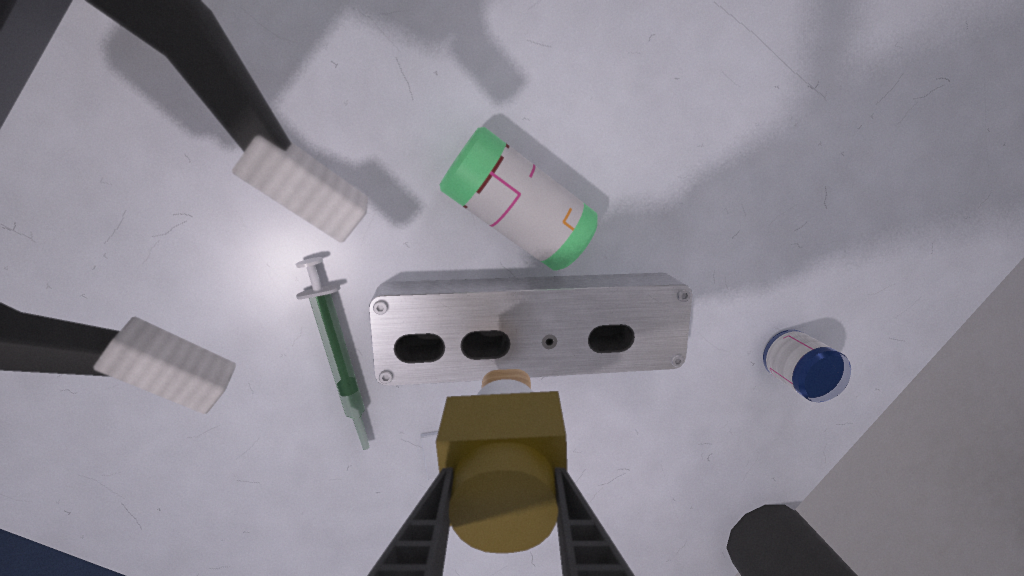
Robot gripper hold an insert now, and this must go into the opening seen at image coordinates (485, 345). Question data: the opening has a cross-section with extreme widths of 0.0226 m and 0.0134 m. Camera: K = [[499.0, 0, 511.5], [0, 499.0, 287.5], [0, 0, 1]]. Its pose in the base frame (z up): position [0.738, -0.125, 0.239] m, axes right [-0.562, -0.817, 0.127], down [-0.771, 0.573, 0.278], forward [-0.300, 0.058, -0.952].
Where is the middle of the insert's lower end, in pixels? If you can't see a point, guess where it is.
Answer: [506, 381]
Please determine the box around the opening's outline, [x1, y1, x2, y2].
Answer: [462, 331, 508, 358]
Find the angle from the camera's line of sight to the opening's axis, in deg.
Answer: 23°
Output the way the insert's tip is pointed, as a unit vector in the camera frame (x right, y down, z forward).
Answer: [0.00, -0.29, 0.96]
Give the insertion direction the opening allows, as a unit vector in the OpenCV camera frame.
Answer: [-0.13, -0.28, 0.95]
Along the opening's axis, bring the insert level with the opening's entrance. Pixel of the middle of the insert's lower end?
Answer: [502, 365]
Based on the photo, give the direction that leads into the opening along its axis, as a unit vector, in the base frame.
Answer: [0.00, 0.00, -1.00]
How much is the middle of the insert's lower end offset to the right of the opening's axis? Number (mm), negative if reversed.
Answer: 6
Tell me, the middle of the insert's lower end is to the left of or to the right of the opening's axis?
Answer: Right
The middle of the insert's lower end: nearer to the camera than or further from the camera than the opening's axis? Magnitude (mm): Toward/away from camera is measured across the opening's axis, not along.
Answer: Further, 13 mm
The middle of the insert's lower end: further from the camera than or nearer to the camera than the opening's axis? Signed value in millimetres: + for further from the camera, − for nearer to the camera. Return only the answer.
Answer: 13
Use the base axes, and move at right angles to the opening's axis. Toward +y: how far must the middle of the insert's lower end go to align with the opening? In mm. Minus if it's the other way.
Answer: 0
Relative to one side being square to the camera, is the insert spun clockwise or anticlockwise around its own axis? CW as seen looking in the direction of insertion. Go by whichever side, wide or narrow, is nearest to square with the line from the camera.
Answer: Anticlockwise
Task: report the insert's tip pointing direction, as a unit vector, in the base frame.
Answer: [-0.07, -0.11, -0.99]
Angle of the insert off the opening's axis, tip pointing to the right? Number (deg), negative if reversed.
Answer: 7
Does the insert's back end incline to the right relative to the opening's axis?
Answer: No
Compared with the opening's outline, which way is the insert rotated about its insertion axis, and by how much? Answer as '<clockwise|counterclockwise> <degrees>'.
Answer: counterclockwise 3
